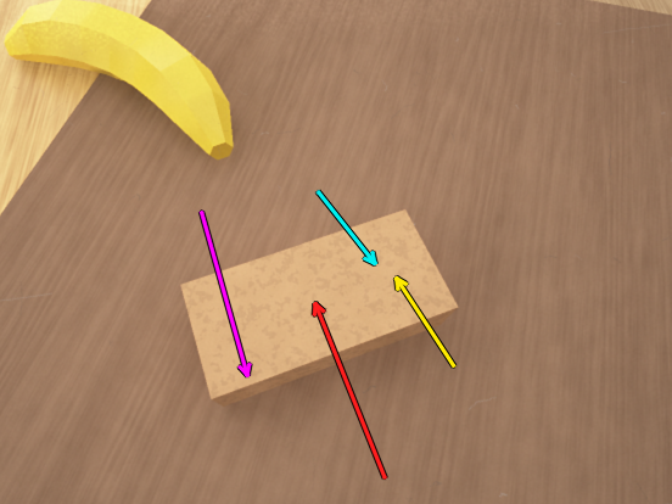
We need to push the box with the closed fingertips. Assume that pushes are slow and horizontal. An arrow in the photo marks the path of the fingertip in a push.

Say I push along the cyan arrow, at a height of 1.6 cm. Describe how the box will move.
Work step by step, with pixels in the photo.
The push goes from (318, 192) to (374, 263).
In the photo, it goes mostly down.
The center of mass is at (316, 305).
The push's line passes right of the center of mass.
Pushing down, right of the center of mass, turns it clockwise.
Answer: It slides, and turns clockwise by about 25° (seen from above).
